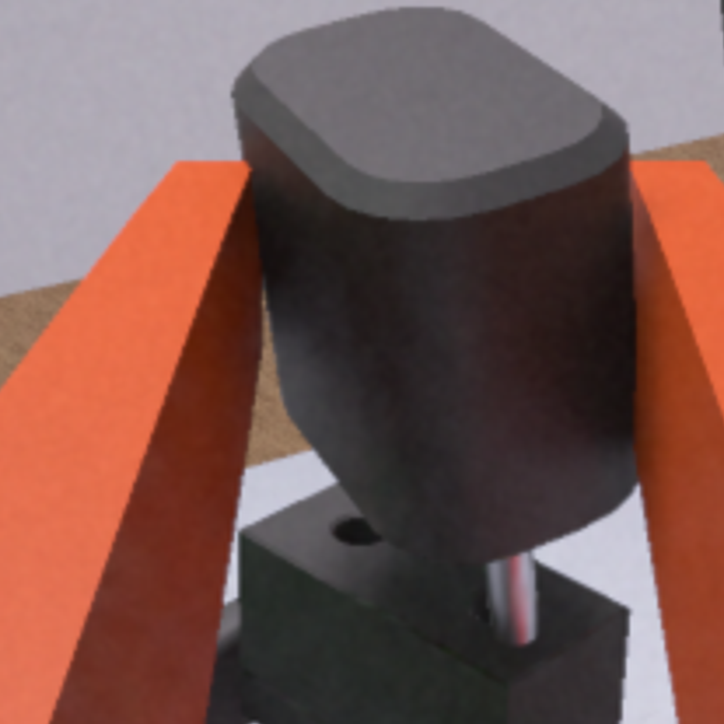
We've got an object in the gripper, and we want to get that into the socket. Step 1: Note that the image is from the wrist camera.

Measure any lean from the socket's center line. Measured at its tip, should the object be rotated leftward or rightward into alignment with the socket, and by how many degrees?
Leftward, 6°

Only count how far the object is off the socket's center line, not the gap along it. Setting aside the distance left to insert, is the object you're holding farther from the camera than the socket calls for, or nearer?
Nearer

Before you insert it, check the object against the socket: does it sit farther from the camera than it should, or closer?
Closer

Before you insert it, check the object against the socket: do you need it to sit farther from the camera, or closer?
Farther

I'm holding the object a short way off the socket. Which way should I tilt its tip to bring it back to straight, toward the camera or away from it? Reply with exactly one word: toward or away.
toward

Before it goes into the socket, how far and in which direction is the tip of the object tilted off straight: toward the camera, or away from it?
7° away from the camera

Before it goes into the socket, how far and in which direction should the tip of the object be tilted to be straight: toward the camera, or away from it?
7° toward the camera

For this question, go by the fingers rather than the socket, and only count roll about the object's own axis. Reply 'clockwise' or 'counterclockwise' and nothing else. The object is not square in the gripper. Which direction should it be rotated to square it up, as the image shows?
clockwise

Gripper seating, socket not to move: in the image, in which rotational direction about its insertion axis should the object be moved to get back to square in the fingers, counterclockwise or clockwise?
Clockwise

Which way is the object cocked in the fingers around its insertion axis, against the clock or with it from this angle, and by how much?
Against the clock, 26°

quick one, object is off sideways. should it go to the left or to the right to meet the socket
to the left

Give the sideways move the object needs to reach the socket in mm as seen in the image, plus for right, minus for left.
-4.0 mm

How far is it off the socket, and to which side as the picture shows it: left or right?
4.0 mm to the right

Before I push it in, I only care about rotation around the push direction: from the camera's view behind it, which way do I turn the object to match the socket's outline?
Counterclockwise
